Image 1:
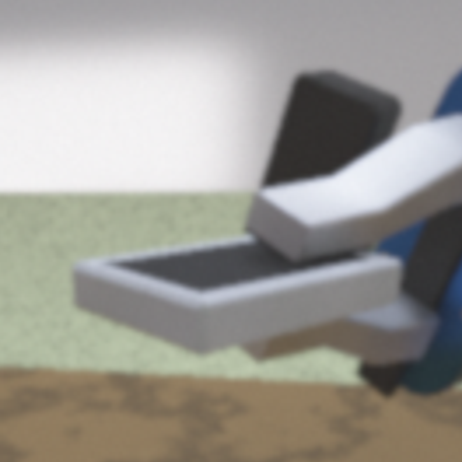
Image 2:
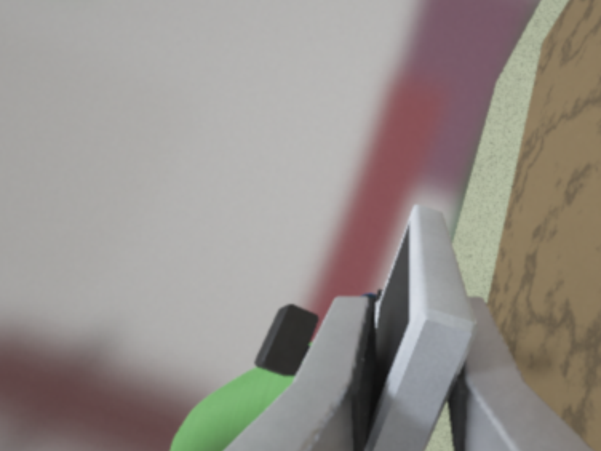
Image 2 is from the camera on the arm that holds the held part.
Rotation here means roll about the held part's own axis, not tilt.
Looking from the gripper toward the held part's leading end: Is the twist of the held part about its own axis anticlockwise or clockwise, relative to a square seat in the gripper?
clockwise

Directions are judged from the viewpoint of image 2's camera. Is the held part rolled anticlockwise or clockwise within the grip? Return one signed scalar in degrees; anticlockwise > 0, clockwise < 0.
-18.9

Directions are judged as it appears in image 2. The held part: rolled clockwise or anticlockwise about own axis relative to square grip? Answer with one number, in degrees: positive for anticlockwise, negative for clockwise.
-18.9

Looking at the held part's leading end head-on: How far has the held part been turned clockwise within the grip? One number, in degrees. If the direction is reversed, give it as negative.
-18.9
